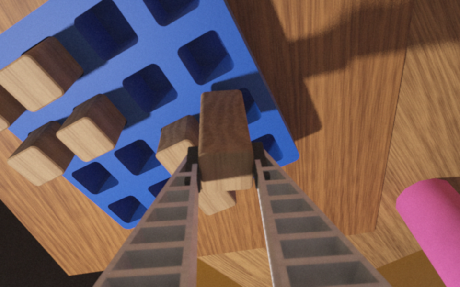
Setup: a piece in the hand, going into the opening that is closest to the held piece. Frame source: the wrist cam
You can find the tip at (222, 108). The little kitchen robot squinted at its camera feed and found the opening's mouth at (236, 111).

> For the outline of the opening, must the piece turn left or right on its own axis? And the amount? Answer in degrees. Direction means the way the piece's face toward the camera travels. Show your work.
Across its tip, its midline runs from (203, 109) to (240, 106)
Matched to the opening, that would run from (206, 116) to (239, 100)
So it's rolled about 25° right
Answer: Left, 25°
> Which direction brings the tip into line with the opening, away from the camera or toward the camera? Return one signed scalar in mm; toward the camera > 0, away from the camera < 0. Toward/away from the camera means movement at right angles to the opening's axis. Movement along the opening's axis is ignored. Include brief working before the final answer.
Tip at (222, 108), opening at (236, 111)
Gap along the axis ≈ 8.1 mm
Pushed straight in, it lands at (221, 102)
Its miss has a component of 10.0 px toward the camera
Scale that way ≈ 1.24 px/mm
Offset = 10.0 / 1.24 = 8.1 mm
Answer: -8.1
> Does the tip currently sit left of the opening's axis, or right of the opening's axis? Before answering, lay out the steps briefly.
Tip at (222, 108), opening at (236, 111)
Gap along the axis ≈ 8.1 mm
Pushed straight in, it lands at (221, 102)
Its miss has a component of 14.0 px left
Scale that way ≈ 1.41 px/mm
Offset = 14.0 / 1.41 = 9.9 mm
Answer: Left
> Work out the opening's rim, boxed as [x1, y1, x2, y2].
[209, 85, 263, 133]
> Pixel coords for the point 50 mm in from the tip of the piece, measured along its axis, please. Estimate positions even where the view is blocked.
(225, 154)
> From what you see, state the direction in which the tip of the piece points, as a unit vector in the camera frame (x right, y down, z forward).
[-0.05, -0.60, 0.80]
